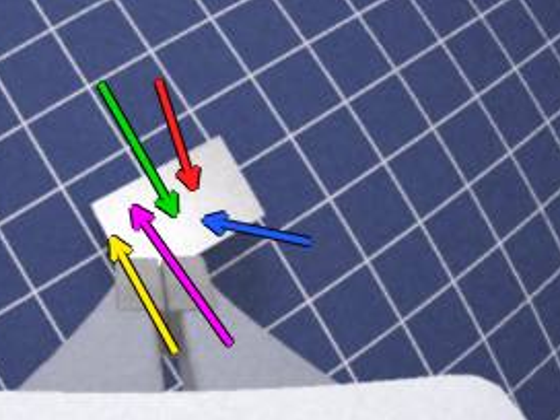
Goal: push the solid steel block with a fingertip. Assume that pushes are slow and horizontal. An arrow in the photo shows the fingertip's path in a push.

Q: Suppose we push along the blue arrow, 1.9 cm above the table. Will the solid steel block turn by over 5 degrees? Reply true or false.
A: true
